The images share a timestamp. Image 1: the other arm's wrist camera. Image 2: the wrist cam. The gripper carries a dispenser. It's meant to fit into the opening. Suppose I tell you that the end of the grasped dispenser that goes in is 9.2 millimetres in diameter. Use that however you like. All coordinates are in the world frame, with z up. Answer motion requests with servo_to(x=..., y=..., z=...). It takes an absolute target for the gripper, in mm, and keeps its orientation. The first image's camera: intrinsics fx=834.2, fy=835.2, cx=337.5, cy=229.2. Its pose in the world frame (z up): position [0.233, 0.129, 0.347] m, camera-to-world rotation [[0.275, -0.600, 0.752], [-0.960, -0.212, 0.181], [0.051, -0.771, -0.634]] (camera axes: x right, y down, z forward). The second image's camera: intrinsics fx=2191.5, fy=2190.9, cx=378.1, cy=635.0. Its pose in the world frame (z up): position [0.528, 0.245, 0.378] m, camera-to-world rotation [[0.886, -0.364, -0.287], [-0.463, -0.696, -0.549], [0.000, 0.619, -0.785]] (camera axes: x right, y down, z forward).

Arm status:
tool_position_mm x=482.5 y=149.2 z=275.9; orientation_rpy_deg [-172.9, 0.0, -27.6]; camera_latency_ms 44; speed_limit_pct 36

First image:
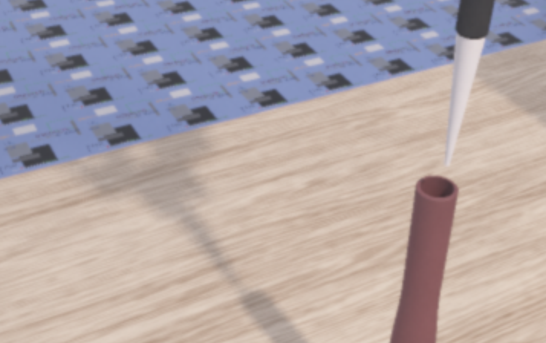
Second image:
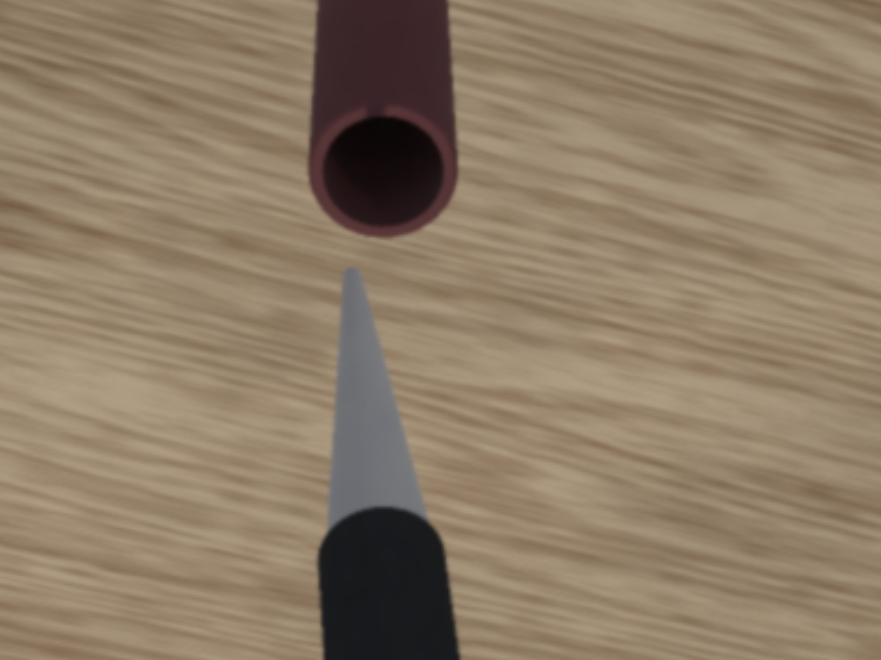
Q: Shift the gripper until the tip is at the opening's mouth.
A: servo_to(x=487.4, y=151.7, z=262.1)
